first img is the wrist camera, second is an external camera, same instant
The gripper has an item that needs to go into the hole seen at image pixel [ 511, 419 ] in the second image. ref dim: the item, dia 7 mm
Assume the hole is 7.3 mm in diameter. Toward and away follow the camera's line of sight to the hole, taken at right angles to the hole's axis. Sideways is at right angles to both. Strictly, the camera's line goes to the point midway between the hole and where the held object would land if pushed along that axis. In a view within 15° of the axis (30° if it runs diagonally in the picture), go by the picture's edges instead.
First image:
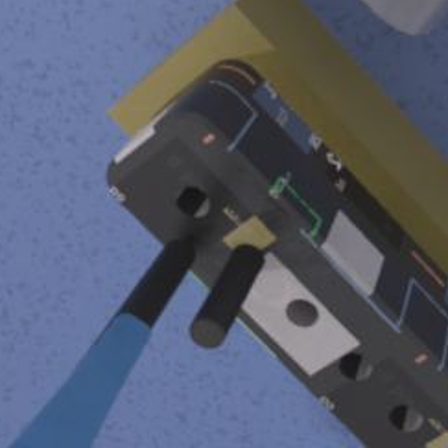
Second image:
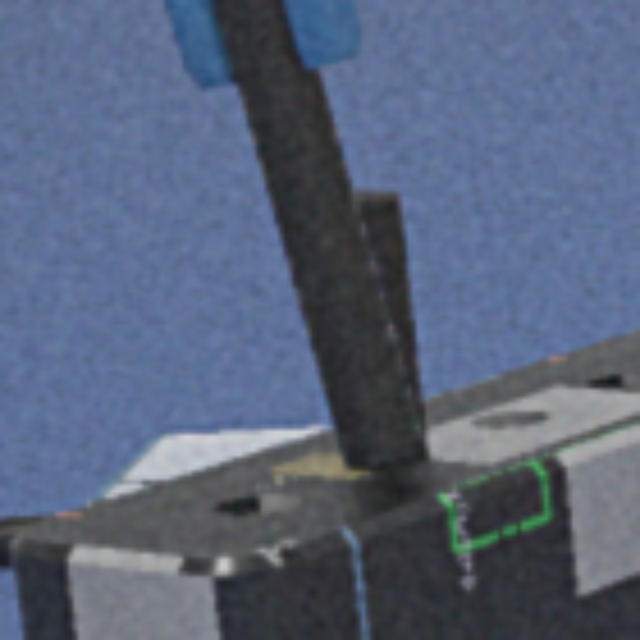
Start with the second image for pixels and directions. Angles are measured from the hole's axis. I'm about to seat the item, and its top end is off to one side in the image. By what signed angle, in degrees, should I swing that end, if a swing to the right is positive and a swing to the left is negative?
9°

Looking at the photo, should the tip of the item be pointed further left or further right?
It should be pointed further left.

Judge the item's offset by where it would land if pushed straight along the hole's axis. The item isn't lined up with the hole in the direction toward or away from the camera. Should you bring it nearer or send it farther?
Farther

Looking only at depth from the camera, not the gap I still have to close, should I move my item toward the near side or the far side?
Toward the far side.

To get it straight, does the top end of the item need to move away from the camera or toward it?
Toward

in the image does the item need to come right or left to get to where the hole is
right

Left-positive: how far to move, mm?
-11.1 mm

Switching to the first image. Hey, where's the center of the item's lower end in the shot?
(179, 253)

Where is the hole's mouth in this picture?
(302, 313)

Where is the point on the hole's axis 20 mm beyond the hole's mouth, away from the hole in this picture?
(273, 381)

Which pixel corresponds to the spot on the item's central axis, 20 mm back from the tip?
(145, 303)

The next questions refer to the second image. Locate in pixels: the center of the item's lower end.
(386, 460)

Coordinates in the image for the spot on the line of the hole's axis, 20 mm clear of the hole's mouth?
(489, 205)

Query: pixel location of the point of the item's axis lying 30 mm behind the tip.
(289, 117)

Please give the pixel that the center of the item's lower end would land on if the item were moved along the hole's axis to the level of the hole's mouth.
(390, 495)

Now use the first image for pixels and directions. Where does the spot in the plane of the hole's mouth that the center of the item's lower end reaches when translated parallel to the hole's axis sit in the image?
(185, 245)

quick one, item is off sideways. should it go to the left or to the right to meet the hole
to the right

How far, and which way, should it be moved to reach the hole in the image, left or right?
28.4 mm right
